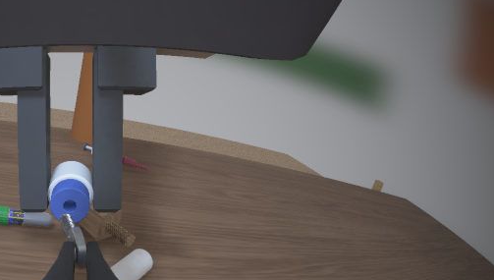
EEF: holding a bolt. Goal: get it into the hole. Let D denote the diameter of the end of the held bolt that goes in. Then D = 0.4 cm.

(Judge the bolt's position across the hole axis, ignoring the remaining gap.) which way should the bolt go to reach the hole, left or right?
right
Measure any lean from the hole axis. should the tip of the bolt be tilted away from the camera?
yes
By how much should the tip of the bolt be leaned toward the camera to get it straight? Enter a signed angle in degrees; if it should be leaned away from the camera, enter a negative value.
-9°
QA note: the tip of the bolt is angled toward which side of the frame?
Left
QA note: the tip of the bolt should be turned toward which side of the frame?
Right
